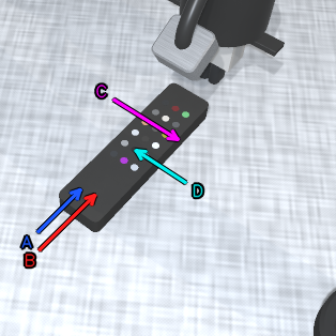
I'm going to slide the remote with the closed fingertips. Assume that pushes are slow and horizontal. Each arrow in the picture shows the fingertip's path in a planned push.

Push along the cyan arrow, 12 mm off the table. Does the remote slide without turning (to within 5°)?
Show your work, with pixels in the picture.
The push goes from (185, 182) to (136, 150).
In the picture, it goes mostly left.
The center of mass is at (137, 152).
The push's line passes through the center of mass.
Pushing left, through the center of mass, slides it with almost no turn.
Answer: Yes
